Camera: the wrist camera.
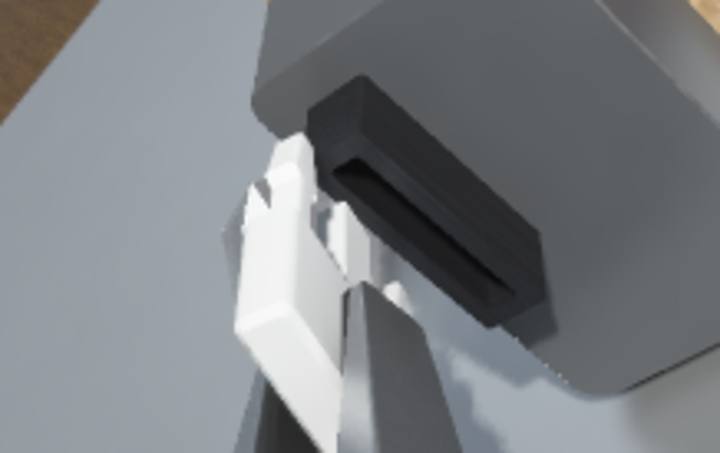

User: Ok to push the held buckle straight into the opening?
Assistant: No. Swing the held buckle's rear end 3 degrees to the left and 8 degrees away from the viewer, pivoting on its leading end. Turn it 14 degrees anticlockwise, as seen from its rear end. Move the held buckle 12 mm to the right and 7 mm away from the viewer. Then guide it straight in.

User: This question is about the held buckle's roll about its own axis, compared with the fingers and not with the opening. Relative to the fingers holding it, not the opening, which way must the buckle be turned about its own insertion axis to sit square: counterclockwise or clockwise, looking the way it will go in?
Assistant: Counterclockwise

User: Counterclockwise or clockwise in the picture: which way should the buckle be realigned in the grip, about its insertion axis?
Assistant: counterclockwise

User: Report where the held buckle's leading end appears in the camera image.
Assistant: (343, 223)

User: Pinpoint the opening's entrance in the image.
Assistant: (427, 236)

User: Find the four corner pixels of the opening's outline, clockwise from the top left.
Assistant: (328, 172), (356, 154), (519, 296), (491, 311)

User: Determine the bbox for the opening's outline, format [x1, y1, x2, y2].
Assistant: [328, 154, 519, 311]

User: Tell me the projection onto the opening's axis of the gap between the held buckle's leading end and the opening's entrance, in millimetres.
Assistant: 5

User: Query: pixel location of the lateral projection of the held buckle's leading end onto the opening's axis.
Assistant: (427, 260)

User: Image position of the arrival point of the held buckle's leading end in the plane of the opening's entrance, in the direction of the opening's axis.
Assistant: (345, 200)

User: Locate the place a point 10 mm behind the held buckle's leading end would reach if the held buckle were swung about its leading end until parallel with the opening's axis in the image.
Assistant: (339, 278)

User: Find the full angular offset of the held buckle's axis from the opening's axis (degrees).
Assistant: 9
